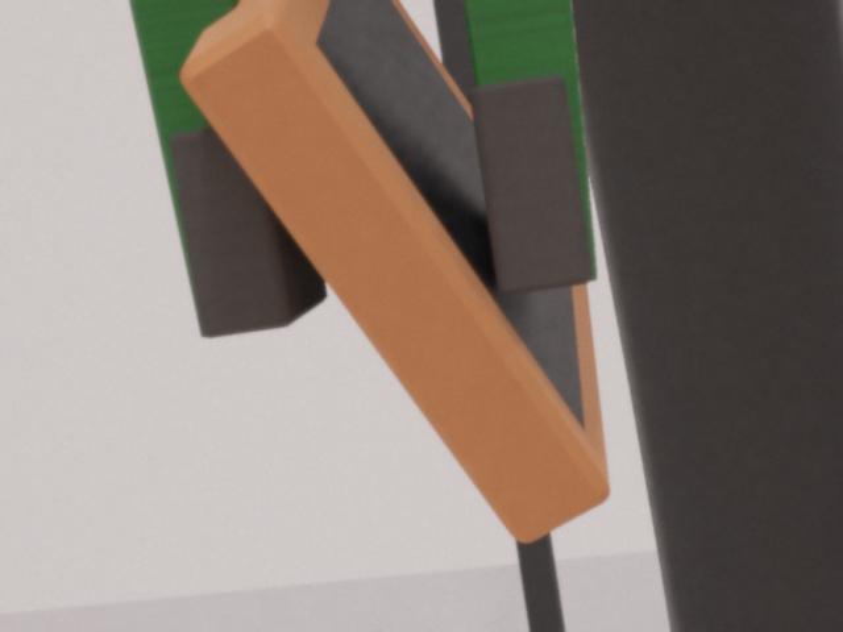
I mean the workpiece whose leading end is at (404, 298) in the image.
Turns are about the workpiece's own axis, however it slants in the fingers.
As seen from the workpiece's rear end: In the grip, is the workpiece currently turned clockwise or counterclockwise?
Clockwise

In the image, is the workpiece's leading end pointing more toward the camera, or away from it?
Toward
